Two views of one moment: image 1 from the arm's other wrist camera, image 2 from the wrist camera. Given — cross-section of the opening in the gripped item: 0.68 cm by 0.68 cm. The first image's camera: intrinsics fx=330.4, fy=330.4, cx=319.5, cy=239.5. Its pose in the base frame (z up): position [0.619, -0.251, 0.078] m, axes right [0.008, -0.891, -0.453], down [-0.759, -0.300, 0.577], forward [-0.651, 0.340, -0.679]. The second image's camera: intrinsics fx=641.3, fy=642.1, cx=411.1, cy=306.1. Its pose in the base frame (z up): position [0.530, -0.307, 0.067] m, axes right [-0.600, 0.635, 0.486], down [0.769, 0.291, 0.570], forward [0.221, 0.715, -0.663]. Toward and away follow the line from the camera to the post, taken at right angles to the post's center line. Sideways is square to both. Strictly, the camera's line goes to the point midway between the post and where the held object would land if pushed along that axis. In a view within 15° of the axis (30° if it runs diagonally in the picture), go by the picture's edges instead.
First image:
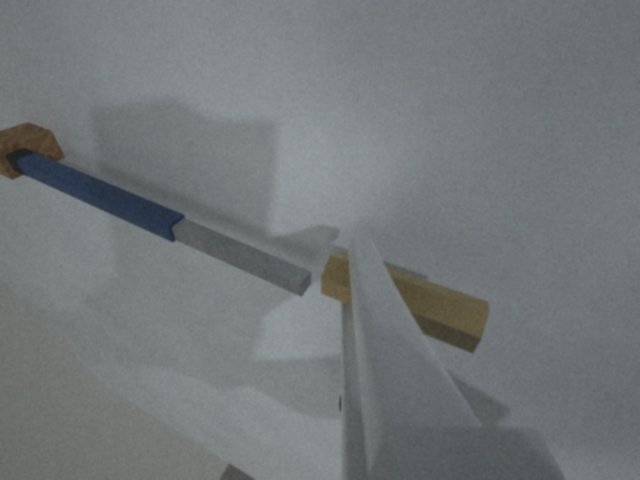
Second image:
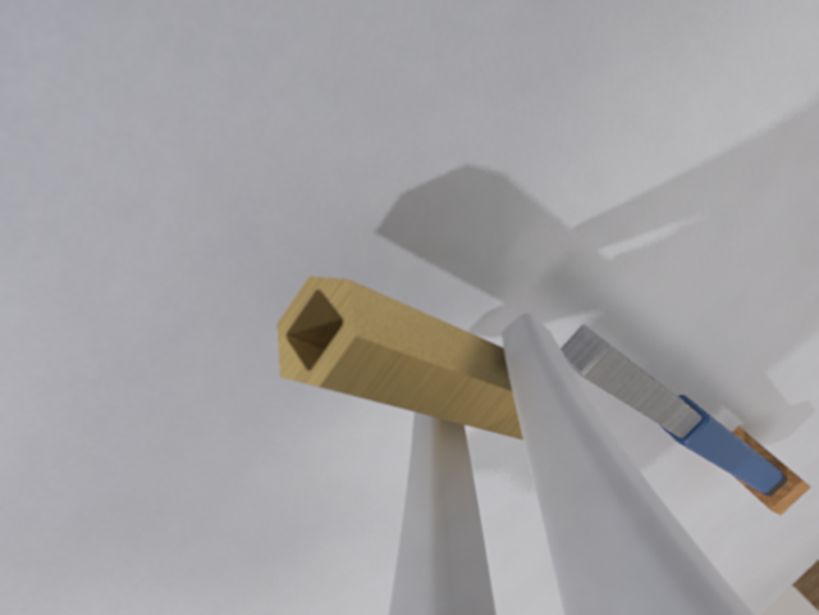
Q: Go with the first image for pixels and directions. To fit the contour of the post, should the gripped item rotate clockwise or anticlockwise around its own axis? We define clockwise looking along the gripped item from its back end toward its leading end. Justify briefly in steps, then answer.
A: Across its leading end, its midline runs from [320, 285] to [338, 258]
Matched to the post, that would run from [320, 285] to [338, 259]
So it's rolled about 2° anticlockwise
=> Clockwise
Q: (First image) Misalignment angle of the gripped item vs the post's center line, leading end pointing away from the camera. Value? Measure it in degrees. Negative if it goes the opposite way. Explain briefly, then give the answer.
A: If it were straight, the gripped item would be seen about 76° from end-on
It's seen about 73° from end-on
Its back end leans 76 - 73 = 3° nearer to the camera, so its leading end points further from the camera
=> 3
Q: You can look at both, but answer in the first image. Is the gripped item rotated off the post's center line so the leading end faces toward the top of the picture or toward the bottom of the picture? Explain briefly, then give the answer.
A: Leading end at [329, 271]
30 mm back along its center line: [437, 311]
If it were straight, that would be at [435, 315]
The difference has a component of 4.4 px toward the top of the picture
At about 3.99 px/mm, that's 4.4 / 3.99 = 1.1 mm
Its back end leans asin(1.1 / 30) = 2° that way, so its leading end points toward the bottom of the picture
=> Down
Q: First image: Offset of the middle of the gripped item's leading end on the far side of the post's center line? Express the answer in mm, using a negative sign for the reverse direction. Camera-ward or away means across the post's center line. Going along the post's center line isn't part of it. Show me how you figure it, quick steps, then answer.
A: The first image: leading end at [329, 271], post at [307, 284]
The second image: leading end at [514, 398], post at [581, 349]
Let g be the gap along the axis, d the offset away from the first image's camera, and s the offset downward in the first image
s ≈ -6.1 mm
In the first image it looks 4.4 mm out along the axis: 0.96 g + 0.29 d + 0.01 s = 4.4
In the second image it looks 11.7 mm across the axis (down is positive): -0.85 d - 0.52 s = 11.7
Solving: g = 7.7 mm, d = -10.0 mm
=> -10.0
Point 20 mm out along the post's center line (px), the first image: [366, 310]
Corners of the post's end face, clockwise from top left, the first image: [311, 273], [310, 284], [302, 295], [303, 284]
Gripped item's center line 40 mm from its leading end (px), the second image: [314, 329]
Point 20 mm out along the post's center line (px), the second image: [520, 306]
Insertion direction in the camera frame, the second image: [0.60, 0.33, 0.73]
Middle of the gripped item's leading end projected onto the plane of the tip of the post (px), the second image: [537, 409]
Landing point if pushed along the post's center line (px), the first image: [305, 261]
